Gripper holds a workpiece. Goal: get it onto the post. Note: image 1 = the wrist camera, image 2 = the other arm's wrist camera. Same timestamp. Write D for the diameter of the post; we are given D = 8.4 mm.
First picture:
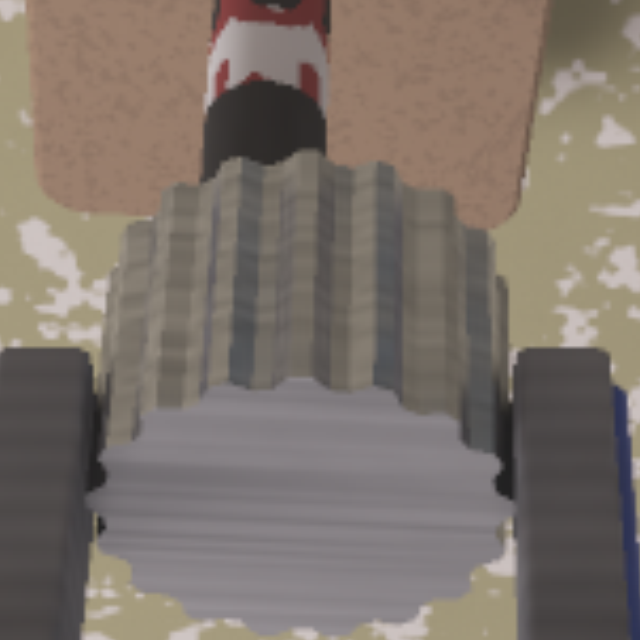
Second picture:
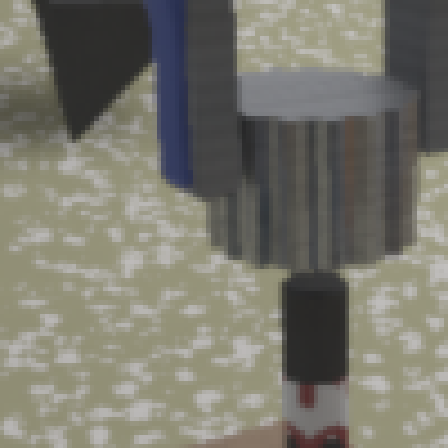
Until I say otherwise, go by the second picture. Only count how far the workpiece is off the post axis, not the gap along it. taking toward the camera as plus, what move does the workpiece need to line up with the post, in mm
-6.5 mm
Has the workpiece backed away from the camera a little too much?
No
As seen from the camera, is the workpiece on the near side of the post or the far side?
near
